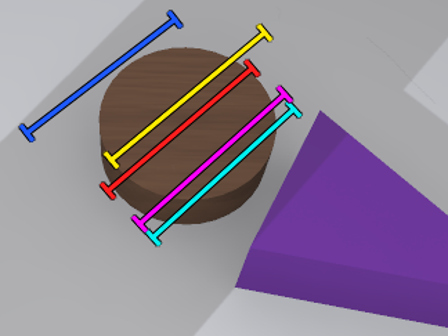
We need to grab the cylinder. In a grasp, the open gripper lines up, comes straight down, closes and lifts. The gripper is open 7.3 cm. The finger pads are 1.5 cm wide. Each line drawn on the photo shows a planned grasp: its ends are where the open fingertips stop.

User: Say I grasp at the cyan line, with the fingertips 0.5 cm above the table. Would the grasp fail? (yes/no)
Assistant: no
